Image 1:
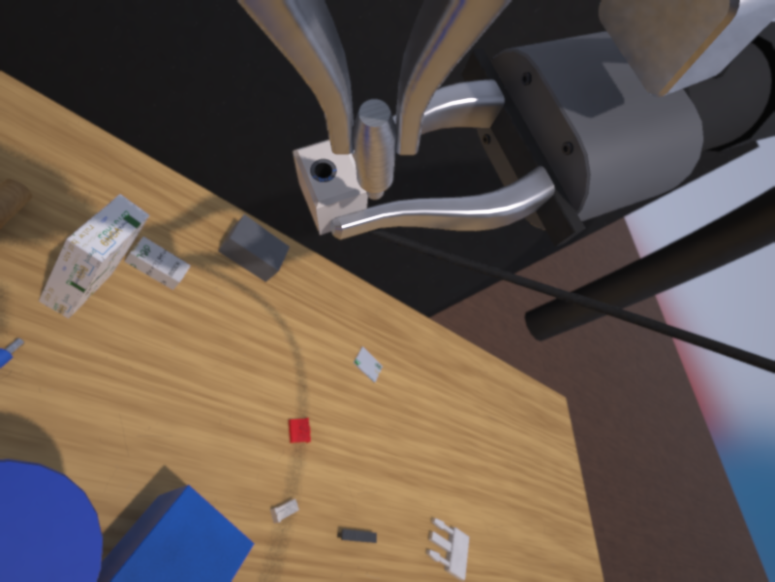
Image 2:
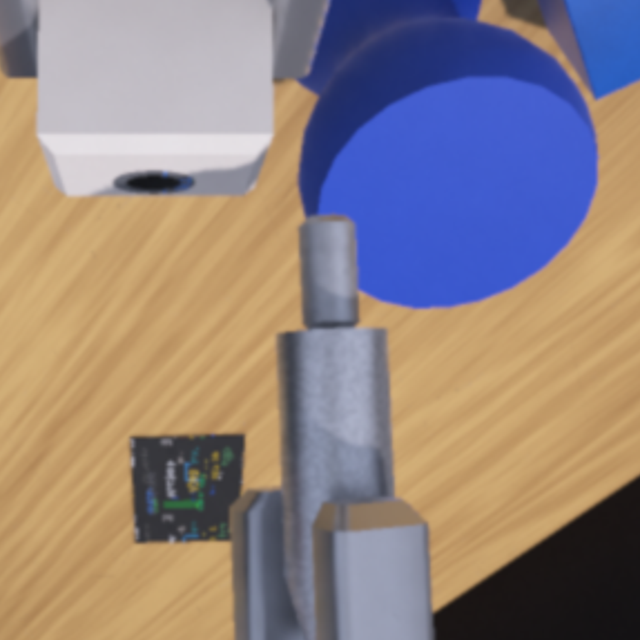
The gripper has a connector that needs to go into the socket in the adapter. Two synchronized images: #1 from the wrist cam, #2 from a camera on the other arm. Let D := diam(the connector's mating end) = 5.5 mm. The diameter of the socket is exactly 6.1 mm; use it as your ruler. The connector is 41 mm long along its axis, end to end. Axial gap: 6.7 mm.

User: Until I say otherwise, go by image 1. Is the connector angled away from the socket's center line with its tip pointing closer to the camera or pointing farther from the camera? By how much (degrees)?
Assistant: farther, 3.6 degrees
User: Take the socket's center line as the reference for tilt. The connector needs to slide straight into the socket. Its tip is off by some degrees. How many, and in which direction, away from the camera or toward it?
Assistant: 3.6 degrees, away from the camera.
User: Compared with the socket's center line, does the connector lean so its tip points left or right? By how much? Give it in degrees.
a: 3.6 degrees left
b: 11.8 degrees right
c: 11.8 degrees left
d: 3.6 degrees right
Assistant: d
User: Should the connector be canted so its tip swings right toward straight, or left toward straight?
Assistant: Left
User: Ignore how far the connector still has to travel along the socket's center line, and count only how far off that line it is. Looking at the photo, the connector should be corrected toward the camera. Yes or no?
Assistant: No
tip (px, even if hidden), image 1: (374, 192)
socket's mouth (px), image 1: (323, 170)
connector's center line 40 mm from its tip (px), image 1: (374, 116)
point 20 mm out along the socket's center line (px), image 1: (319, 133)
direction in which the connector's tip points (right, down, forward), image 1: [-0.01, 0.22, 0.97]
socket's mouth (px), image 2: (154, 182)
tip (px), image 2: (326, 217)
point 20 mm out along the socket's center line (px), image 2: (154, 366)
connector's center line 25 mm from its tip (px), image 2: (337, 477)
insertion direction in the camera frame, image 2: [0.00, -0.99, 0.12]
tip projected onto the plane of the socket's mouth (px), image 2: (325, 149)
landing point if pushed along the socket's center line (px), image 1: (373, 202)
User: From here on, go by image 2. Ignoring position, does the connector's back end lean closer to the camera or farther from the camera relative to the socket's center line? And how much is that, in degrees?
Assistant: farther, 4.8 degrees
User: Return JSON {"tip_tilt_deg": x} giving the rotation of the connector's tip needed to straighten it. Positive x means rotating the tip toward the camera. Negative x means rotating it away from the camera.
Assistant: {"tip_tilt_deg": -4.8}
